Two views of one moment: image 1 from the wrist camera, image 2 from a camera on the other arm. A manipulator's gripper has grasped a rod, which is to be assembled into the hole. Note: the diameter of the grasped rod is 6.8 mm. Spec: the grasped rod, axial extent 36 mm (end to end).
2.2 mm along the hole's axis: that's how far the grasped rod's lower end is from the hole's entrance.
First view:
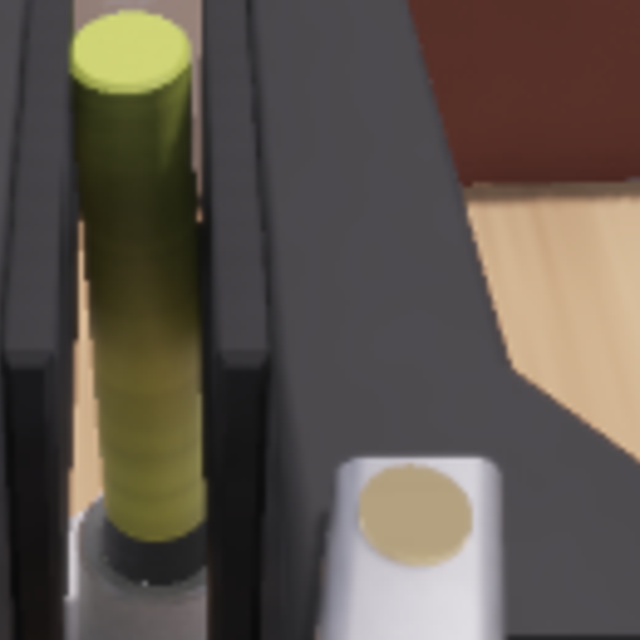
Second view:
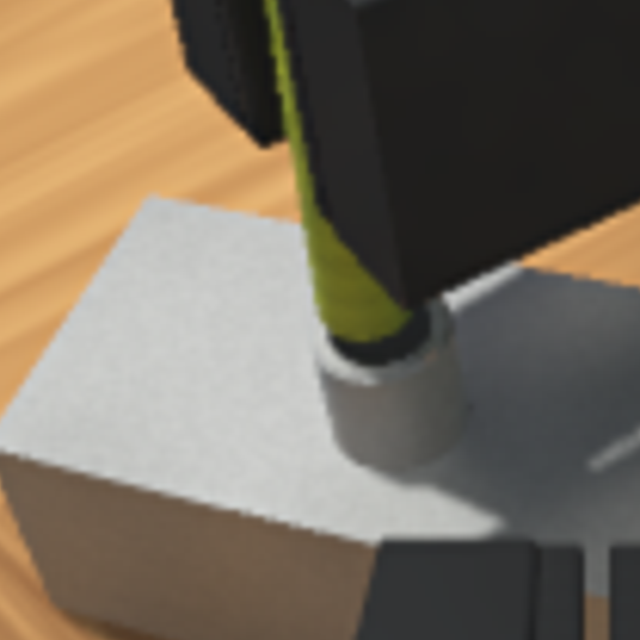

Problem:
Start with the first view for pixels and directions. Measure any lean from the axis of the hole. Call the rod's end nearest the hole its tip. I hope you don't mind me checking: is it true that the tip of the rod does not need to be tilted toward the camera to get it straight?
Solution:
No

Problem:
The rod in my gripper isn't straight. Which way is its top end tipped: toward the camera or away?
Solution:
Toward the camera.

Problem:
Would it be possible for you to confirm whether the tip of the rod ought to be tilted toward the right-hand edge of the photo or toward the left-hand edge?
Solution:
It ought to be tilted toward the left-hand edge.

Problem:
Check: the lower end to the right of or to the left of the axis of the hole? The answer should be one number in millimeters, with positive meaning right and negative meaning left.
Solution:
0
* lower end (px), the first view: [157, 499]
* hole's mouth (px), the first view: [157, 534]
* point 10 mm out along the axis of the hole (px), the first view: [157, 418]
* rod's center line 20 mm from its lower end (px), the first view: [142, 265]
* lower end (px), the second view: [365, 307]
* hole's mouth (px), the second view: [379, 325]
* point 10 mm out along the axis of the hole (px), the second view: [357, 221]
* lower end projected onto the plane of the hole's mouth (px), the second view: [370, 330]
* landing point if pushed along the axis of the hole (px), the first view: [157, 524]
